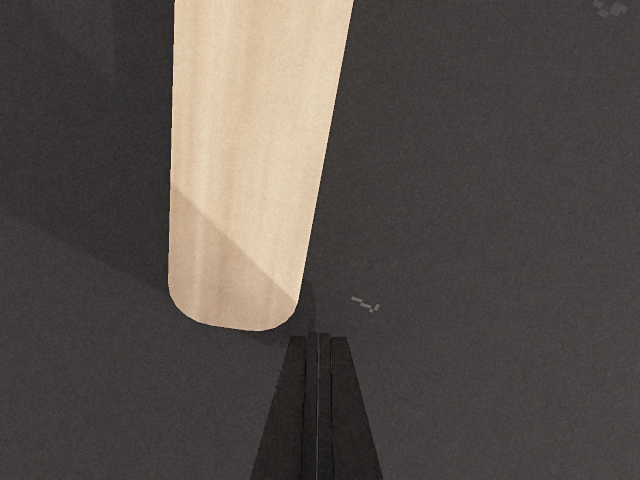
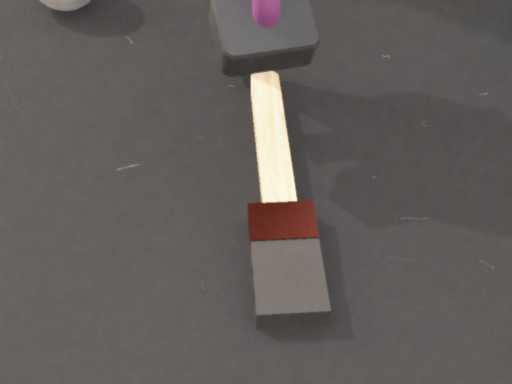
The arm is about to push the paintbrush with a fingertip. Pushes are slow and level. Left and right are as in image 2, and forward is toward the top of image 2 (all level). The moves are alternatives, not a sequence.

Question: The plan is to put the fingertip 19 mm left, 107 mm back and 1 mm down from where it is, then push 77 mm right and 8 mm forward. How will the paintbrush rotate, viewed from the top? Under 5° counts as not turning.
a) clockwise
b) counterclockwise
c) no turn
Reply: a

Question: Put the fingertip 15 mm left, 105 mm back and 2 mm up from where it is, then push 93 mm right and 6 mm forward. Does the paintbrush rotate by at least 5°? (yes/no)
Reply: yes

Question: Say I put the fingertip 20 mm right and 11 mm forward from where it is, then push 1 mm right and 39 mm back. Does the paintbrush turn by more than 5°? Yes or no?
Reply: No

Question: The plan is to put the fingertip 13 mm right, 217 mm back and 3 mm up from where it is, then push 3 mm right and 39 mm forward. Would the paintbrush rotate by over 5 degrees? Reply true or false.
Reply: false

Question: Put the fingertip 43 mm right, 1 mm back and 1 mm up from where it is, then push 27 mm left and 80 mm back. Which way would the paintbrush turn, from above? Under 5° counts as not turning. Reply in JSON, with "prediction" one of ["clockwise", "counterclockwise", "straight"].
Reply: {"prediction": "counterclockwise"}

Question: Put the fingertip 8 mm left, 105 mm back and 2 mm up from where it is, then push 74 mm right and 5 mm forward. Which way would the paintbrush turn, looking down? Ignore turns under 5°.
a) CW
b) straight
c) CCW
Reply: a

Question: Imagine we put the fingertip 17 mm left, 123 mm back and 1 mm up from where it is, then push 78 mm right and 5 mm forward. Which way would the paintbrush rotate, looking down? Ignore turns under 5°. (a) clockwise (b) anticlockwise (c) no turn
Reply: b

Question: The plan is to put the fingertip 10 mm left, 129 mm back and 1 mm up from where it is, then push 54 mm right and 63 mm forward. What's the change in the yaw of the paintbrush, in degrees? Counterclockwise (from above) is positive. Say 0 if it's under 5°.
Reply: -20

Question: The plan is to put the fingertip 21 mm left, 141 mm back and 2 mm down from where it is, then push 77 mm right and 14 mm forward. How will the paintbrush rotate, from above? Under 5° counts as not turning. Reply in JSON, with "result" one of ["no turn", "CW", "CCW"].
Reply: {"result": "CCW"}

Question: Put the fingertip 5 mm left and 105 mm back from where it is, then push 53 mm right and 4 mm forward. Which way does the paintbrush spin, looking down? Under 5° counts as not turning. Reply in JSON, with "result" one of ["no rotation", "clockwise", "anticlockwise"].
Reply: {"result": "clockwise"}
